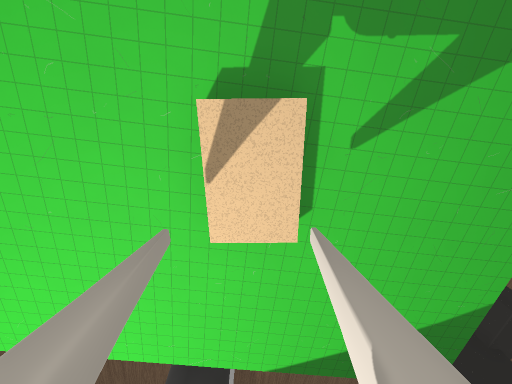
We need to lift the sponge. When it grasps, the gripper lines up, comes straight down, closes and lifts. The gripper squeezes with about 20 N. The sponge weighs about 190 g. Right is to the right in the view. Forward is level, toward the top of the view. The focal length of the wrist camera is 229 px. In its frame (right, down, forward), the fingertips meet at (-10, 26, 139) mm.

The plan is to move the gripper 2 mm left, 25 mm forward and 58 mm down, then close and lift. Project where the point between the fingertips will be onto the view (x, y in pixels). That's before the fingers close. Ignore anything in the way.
(240, 167)

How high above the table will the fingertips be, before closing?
12 mm

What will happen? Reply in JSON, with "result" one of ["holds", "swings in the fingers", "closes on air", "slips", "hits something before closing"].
{"result": "hits something before closing"}

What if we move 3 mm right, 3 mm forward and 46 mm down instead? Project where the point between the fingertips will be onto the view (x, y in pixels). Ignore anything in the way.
(247, 198)

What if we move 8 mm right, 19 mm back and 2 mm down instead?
(253, 258)
